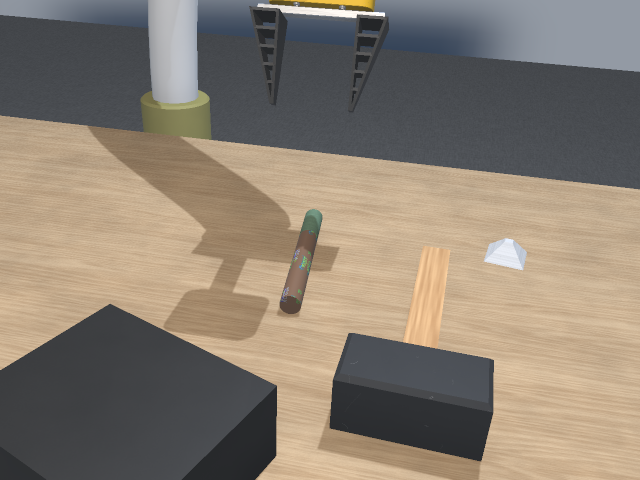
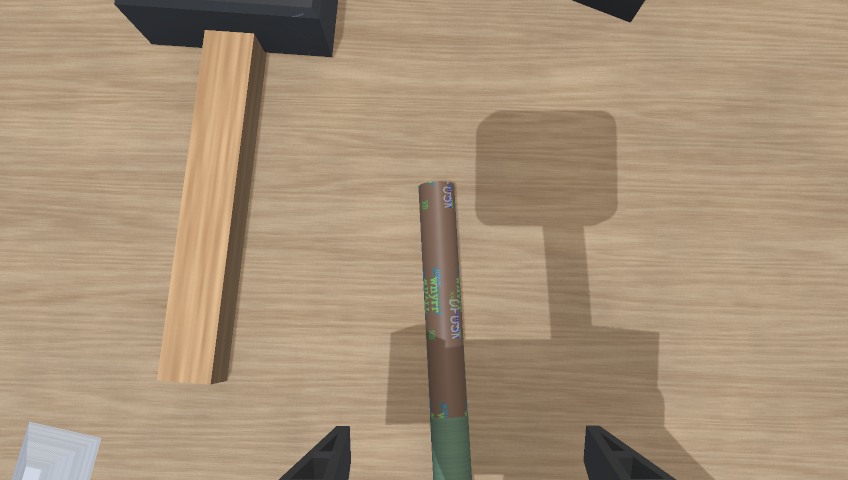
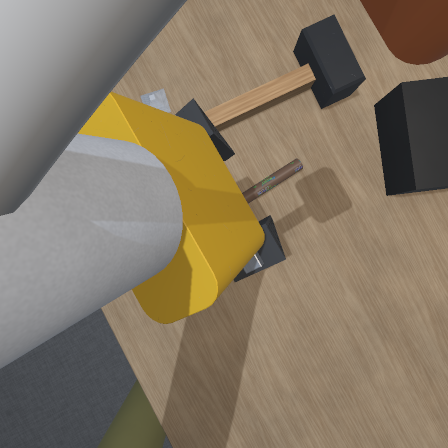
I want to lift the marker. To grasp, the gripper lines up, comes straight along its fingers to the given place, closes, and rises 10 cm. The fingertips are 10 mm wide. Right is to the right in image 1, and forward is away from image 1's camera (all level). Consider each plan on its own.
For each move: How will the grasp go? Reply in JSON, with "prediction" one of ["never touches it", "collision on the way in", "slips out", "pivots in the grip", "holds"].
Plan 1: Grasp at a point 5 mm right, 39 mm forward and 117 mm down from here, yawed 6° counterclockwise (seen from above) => {"prediction": "holds"}
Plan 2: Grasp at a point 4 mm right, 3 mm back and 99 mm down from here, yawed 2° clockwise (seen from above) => {"prediction": "never touches it"}
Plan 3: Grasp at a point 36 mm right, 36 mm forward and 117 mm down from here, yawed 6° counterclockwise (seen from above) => {"prediction": "collision on the way in"}
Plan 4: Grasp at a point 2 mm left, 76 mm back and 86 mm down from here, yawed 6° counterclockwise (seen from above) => {"prediction": "never touches it"}
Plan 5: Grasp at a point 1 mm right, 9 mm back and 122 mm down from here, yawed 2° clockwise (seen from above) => {"prediction": "holds"}
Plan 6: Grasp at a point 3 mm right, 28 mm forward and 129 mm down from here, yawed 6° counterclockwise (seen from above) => {"prediction": "collision on the way in"}
